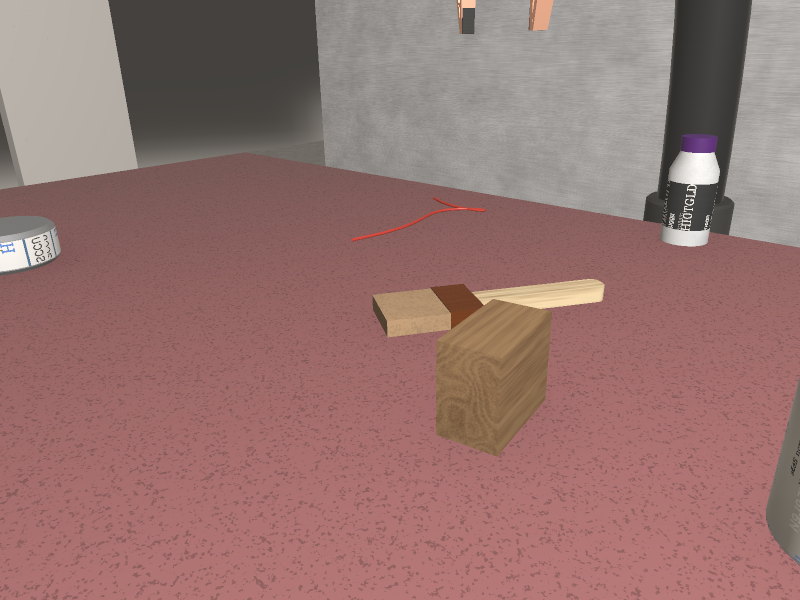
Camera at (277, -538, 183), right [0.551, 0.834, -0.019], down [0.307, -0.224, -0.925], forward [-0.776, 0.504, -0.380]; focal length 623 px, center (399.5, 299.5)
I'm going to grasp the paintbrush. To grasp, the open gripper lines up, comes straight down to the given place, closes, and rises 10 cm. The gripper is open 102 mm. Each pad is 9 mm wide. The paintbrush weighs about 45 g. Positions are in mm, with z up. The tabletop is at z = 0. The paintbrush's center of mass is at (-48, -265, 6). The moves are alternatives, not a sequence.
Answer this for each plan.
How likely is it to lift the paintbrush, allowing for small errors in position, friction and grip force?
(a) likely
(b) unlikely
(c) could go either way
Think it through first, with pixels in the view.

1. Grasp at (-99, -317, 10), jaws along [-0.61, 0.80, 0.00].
Open fingertips: (346, 321) and (396, 272)
Their height above the table: 10 mm
Way in: clear.
The fingers overlap it by 2 mm from their tips.
They only catch its edge, so the first finger pushes it aside.
Answer: b

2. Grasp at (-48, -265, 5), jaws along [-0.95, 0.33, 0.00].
Open fingertips: (448, 282) and (497, 334)
Their height above the table: 5 mm
Way in: clear.
The fingers overlap it by 8 mm from their tips.
Width at the pads: 49 mm
Once gripped, the pads press on it head-on.
Weight: about 45 g
Center of mass: (471, 304), 0 mm horizontally from the middle of where it's gripped
The pads can hold that.
Answer: a

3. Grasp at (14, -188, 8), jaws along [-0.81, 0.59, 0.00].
Open fingertips: (630, 335) and (592, 279)
Their height above the table: 8 mm
Way in: clear.
The fingers overlap it by 4 mm from their tips.
Width at the pads: 17 mm
Once gripped, the pads press on it head-on.
Weight: about 45 g
Center of mass: (471, 304), 102 mm horizontally from the middle of where it's gripped
The pads can hold that.
Answer: a
